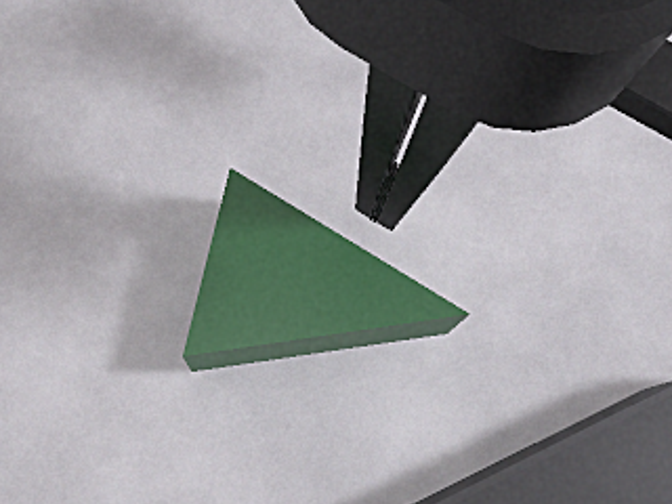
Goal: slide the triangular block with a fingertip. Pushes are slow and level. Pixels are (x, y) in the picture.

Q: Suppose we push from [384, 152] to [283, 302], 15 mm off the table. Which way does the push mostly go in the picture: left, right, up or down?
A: down

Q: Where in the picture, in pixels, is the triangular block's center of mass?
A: [292, 289]

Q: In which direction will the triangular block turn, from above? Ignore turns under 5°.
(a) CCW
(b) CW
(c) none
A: c
